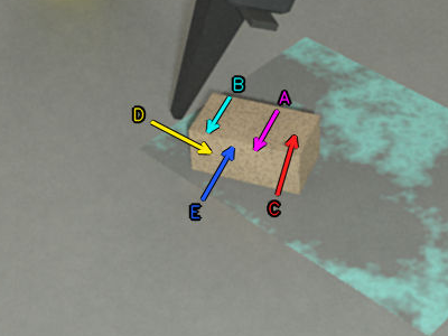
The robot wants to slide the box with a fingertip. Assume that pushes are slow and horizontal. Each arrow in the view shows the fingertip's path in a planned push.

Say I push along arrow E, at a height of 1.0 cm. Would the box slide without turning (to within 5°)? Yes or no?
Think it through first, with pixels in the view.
The push goes from (203, 198) to (232, 148).
In the view, it goes mostly up.
The center of mass is at (255, 142). Projected to the push's height, it's at (255, 152).
The push's line passes left of the center of mass.
Pushing up, left of the center of mass, turns it clockwise.
Answer: No
